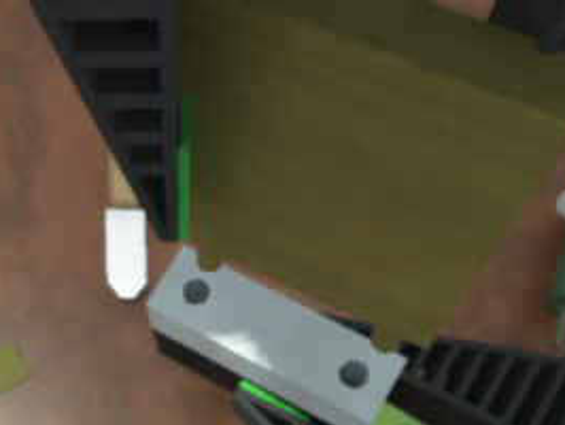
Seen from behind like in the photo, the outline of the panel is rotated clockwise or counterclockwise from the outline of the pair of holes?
counterclockwise

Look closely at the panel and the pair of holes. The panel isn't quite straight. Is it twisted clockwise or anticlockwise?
anticlockwise

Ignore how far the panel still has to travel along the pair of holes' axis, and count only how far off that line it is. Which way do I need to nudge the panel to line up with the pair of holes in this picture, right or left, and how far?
Left, 3 mm

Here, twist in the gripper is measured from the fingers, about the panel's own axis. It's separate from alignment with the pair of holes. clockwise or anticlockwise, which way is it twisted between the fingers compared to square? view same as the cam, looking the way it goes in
clockwise

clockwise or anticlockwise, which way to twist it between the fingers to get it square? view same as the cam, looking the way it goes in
anticlockwise

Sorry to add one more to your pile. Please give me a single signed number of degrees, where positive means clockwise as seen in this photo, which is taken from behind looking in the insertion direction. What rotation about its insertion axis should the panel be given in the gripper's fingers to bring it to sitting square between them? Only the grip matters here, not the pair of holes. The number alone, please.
-30

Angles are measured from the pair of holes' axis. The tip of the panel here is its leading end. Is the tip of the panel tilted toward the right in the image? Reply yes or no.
no

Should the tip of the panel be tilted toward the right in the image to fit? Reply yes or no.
yes

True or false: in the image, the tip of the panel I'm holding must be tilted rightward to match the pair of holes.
True

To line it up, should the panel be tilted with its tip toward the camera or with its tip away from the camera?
Tilt it 9° with its tip away from the camera.

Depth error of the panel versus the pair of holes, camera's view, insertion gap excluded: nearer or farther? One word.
farther

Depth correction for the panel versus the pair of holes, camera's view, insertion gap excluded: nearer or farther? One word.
nearer

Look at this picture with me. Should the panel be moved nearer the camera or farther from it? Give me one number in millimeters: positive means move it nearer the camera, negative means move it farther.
+2 mm
